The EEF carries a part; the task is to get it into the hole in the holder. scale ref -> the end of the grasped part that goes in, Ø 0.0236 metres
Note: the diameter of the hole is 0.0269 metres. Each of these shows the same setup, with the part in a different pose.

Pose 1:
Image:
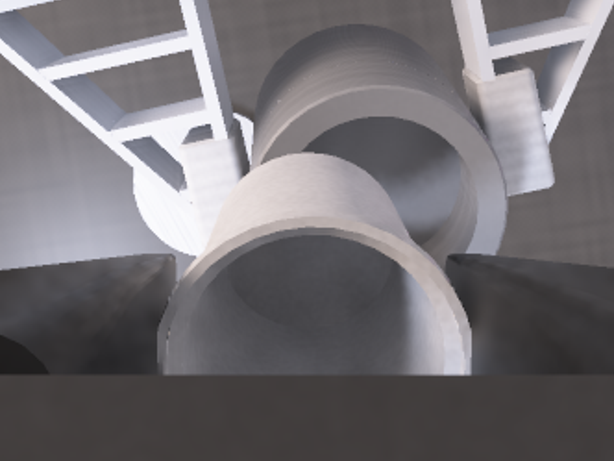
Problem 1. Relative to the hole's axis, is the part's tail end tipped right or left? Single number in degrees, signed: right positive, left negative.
0.0
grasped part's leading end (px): (307, 244)
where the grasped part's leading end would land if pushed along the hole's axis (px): (306, 216)
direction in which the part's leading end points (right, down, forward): [0.00, -0.17, 0.99]

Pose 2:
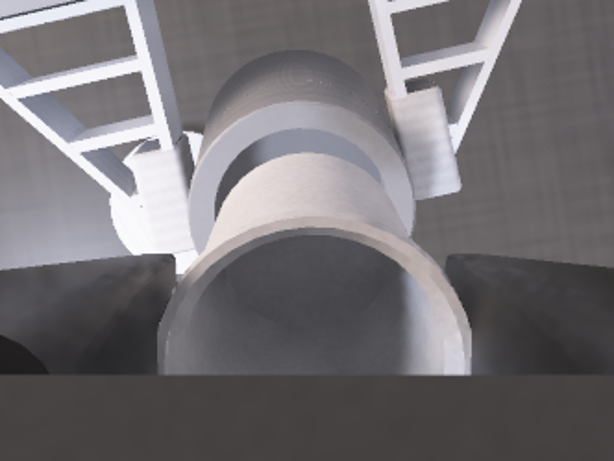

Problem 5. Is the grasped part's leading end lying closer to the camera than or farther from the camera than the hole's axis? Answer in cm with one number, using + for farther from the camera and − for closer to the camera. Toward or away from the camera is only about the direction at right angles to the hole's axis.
-0.59

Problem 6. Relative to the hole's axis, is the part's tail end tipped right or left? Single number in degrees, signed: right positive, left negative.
-0.9
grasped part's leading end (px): (307, 244)
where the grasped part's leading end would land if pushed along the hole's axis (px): (301, 175)
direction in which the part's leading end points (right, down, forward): [0.00, -0.17, 0.99]

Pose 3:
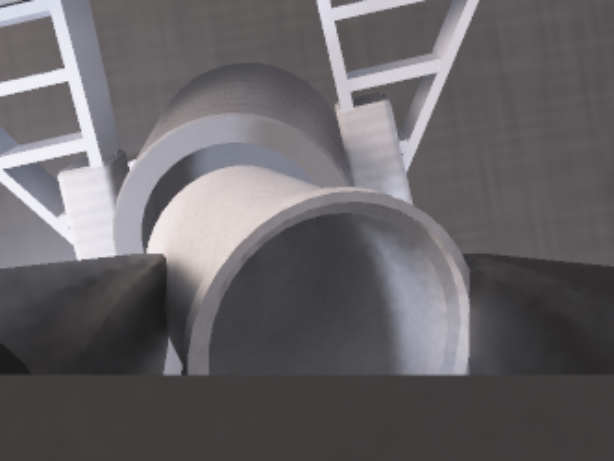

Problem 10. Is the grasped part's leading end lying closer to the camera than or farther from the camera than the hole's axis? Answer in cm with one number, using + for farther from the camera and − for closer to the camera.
-0.30

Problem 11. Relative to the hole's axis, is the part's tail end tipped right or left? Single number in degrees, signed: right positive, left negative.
20.0
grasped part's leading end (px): (239, 259)
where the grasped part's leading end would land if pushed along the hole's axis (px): (245, 215)
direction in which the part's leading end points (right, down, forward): [-0.36, -0.06, 0.93]

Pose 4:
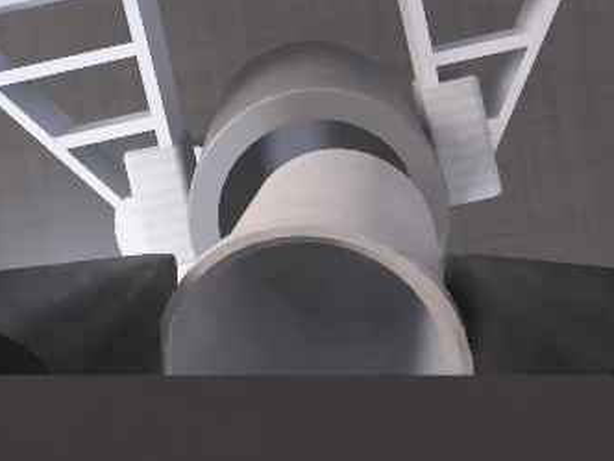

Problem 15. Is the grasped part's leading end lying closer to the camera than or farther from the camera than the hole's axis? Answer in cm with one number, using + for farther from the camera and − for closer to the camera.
0.03

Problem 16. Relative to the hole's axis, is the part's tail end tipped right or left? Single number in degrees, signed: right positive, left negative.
-8.2
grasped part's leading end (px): (340, 239)
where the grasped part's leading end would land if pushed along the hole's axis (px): (337, 217)
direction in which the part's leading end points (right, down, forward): [0.14, -0.21, 0.97]

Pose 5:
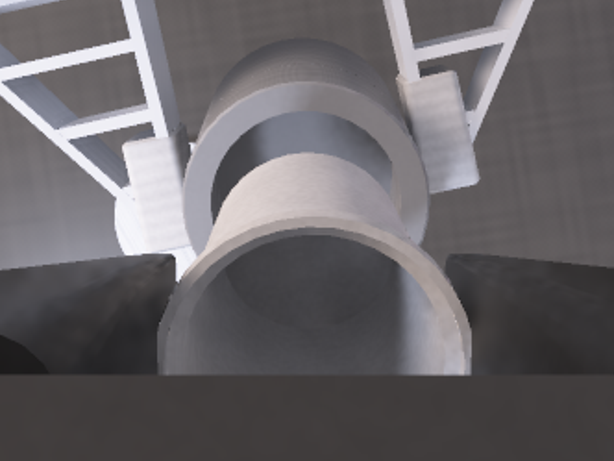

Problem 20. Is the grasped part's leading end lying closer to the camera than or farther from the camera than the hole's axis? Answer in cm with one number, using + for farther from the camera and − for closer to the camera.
0.00

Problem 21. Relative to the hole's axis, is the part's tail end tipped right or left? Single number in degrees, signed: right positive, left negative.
0.0
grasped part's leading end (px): (307, 244)
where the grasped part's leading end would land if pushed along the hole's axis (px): (305, 203)
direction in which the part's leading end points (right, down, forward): [0.00, -0.17, 0.99]

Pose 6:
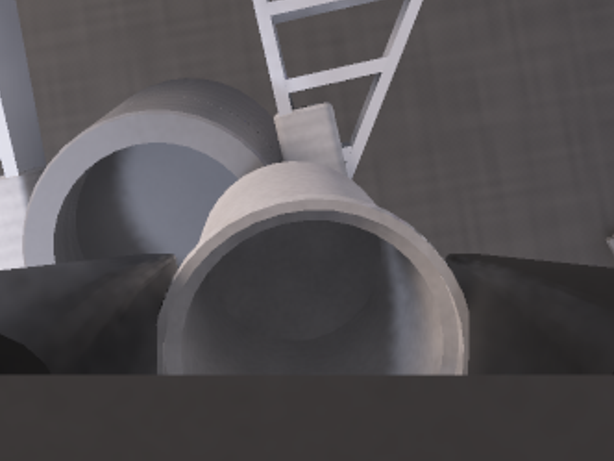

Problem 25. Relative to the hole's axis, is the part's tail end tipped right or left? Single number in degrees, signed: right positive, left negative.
3.3
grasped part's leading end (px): (294, 254)
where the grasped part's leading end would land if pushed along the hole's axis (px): (294, 248)
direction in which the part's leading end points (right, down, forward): [-0.06, -0.09, 0.99]

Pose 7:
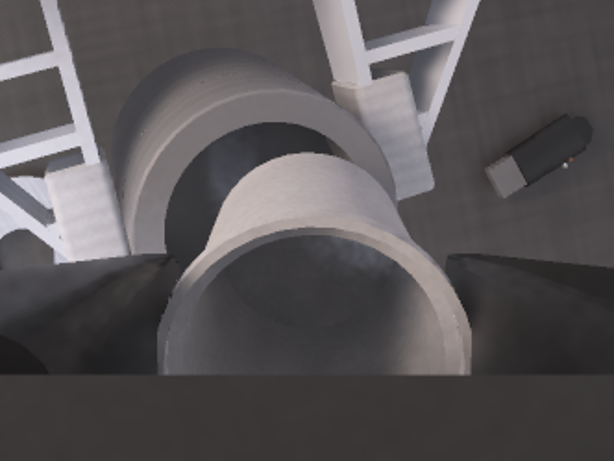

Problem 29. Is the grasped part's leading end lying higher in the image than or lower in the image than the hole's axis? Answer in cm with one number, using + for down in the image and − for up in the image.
0.16

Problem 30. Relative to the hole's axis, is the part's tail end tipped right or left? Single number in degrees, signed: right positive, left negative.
-14.5
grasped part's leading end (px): (307, 244)
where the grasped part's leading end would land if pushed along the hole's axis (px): (300, 234)
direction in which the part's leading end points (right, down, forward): [0.00, -0.17, 0.99]

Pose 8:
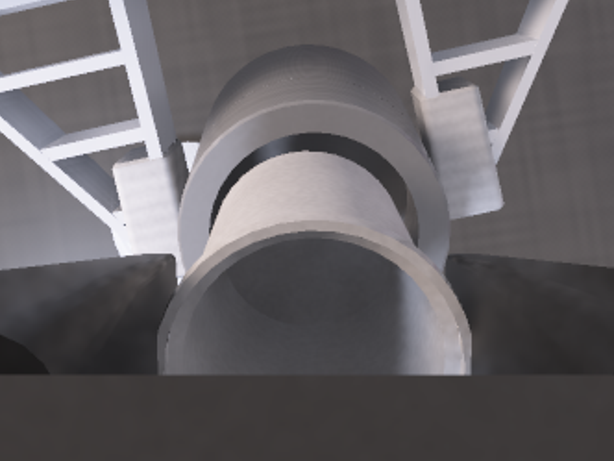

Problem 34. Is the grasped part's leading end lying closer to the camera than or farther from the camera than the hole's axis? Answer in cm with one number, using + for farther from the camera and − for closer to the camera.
-0.02

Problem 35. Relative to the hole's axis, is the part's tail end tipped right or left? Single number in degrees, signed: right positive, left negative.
0.0
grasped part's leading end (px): (308, 242)
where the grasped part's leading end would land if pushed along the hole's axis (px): (307, 232)
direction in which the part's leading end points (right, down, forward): [0.00, -0.18, 0.98]
